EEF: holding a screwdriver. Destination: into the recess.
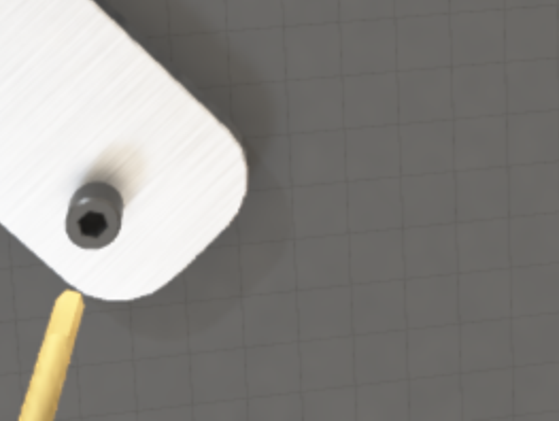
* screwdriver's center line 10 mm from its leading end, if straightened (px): [61, 347]
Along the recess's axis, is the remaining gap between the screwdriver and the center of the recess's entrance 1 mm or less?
no
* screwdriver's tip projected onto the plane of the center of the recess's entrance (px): [85, 229]
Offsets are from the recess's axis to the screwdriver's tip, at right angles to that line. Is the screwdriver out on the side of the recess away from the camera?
Yes
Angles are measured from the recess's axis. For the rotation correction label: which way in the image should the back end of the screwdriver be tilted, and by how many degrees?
Right, 3°
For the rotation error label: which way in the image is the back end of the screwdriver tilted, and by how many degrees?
Left, 3°
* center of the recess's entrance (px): [92, 225]
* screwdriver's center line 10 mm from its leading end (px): [57, 347]
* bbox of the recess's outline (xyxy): [78, 211, 107, 238]
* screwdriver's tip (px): [70, 302]
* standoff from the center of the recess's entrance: 18.9 mm
